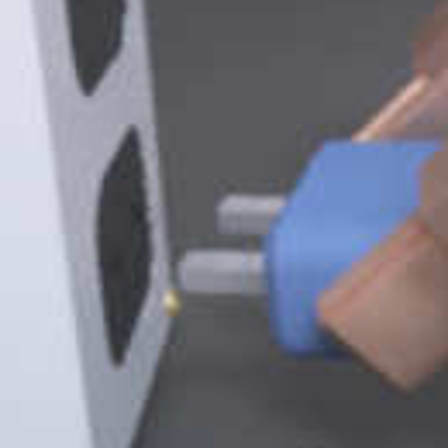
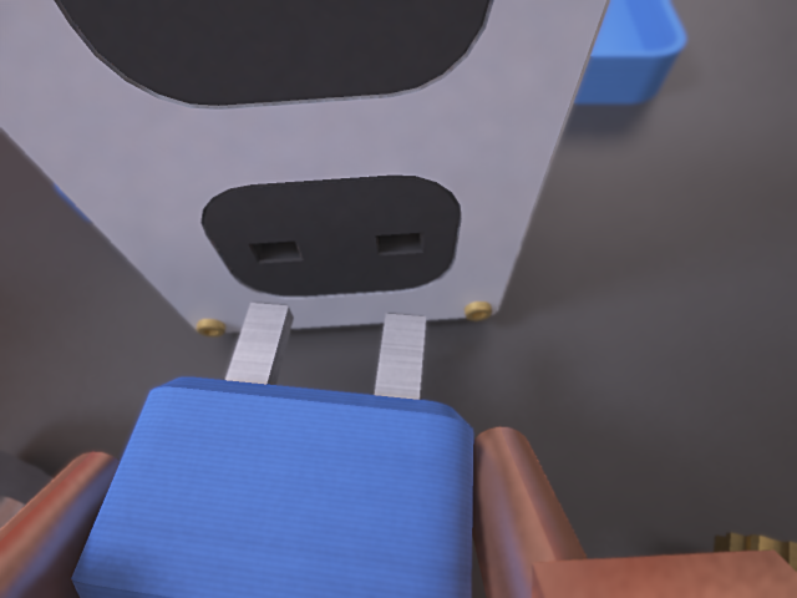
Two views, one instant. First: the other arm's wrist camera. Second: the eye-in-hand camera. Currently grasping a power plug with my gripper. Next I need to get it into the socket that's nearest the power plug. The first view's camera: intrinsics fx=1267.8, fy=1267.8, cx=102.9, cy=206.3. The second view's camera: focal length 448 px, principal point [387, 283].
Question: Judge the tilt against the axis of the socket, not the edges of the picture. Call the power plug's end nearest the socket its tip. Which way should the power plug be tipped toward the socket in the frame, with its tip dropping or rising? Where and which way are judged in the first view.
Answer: dropping
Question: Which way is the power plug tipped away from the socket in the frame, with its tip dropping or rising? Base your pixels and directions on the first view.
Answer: rising
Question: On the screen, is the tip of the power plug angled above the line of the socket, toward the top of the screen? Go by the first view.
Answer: Yes
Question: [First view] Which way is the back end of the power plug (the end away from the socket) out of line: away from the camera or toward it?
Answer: Toward it
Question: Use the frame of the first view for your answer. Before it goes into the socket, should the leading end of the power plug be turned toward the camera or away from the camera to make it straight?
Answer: toward
